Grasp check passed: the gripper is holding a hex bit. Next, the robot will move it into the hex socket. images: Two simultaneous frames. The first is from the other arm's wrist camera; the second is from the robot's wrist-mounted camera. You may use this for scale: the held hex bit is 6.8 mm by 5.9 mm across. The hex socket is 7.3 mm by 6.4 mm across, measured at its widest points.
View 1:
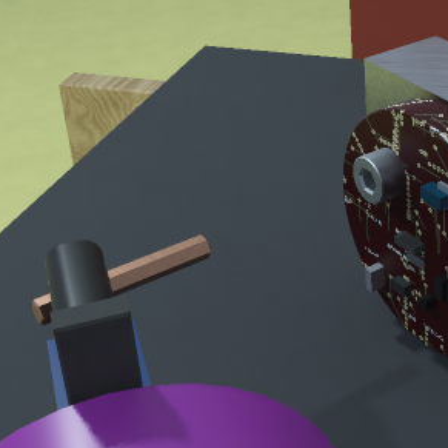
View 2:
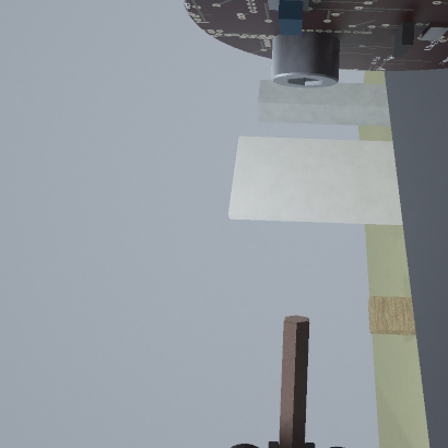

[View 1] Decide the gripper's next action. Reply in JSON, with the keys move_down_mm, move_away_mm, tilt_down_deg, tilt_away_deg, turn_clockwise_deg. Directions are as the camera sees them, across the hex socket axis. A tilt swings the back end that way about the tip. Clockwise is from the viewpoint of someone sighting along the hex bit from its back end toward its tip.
{"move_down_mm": -0.1, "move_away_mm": 0.1, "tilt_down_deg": 0, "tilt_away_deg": 0, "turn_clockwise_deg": 0}
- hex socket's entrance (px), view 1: [367, 181]
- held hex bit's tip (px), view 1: [206, 245]
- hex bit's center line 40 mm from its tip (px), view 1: [62, 303]
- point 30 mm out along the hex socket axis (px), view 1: [282, 214]
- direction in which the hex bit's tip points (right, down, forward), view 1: [0.74, -0.29, 0.61]
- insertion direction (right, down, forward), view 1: [0.74, -0.30, 0.60]
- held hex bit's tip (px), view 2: [296, 318]
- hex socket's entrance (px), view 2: [304, 81]
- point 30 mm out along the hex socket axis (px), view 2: [300, 212]
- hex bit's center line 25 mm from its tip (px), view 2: [292, 426]
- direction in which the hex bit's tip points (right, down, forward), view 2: [0.04, -1.00, -0.01]
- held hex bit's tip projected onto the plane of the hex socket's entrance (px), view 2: [305, 81]
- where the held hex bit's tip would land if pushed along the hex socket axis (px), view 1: [367, 181]
